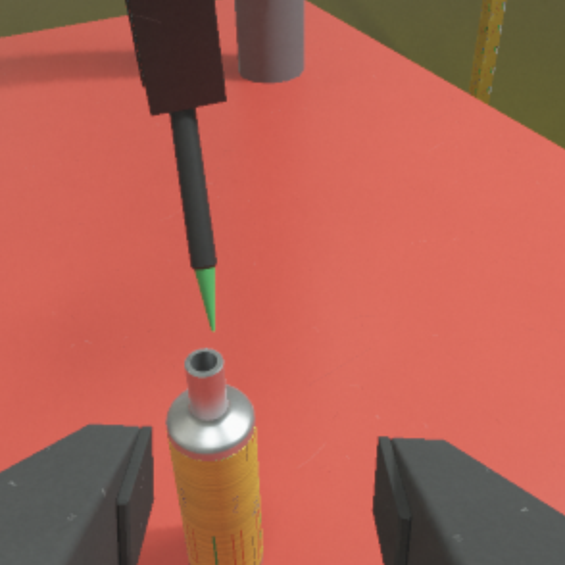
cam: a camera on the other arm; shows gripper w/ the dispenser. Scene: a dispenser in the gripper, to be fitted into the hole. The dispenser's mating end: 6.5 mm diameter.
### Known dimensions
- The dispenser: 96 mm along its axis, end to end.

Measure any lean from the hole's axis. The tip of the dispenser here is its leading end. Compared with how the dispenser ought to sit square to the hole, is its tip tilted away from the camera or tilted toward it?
Toward it
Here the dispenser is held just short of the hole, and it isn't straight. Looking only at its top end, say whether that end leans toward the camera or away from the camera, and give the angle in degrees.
Away from the camera, 33°
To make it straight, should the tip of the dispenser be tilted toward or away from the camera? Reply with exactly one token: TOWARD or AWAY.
AWAY
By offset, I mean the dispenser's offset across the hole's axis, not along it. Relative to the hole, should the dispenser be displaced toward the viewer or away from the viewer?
Toward the viewer
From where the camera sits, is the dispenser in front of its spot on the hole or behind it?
behind
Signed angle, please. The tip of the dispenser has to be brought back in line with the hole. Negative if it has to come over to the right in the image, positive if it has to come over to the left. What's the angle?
2°
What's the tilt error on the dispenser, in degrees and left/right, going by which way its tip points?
2° right
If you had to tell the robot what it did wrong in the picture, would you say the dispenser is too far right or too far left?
I'd say it's too far right.
